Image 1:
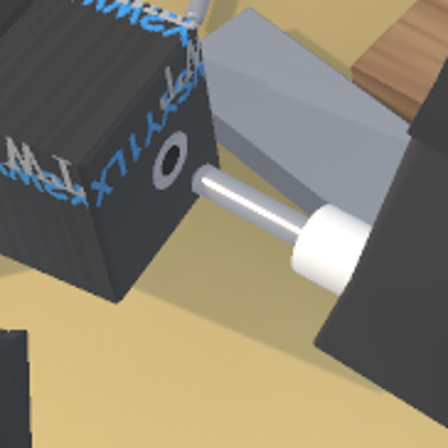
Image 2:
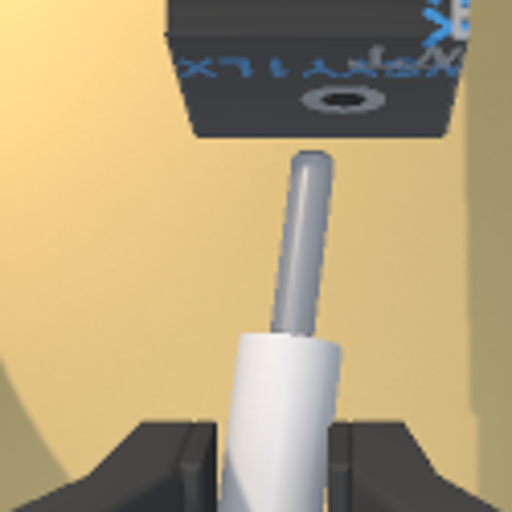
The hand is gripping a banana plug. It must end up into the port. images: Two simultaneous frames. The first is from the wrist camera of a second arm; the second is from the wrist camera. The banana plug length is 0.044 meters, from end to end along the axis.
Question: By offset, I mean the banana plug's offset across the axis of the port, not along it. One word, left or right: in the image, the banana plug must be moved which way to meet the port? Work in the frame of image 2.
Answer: right
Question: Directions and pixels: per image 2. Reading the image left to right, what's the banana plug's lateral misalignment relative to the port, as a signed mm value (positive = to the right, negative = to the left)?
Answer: -2.8 mm
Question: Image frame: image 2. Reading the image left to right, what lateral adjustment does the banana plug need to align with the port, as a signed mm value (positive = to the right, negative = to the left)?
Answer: +2.8 mm
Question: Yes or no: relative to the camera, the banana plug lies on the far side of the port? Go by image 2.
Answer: No
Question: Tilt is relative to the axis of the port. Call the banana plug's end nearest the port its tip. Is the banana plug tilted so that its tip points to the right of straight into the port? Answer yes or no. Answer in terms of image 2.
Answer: yes
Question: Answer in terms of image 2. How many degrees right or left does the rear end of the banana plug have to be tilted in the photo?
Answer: 7° right.
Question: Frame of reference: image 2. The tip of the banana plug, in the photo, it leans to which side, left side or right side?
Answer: right
